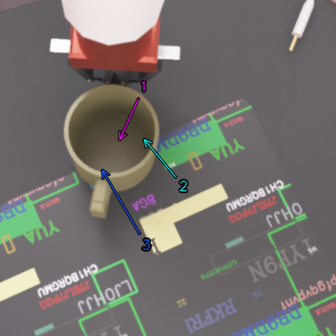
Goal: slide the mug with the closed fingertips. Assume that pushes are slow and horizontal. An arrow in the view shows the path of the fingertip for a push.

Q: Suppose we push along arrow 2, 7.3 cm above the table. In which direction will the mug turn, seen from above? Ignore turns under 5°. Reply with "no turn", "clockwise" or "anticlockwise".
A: anticlockwise
